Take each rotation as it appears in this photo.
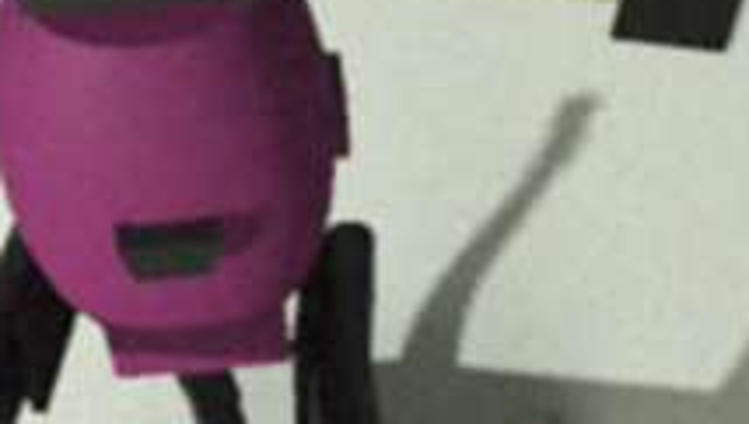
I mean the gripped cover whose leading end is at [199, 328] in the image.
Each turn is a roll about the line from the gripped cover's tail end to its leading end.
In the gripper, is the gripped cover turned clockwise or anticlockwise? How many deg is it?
10 degrees anticlockwise
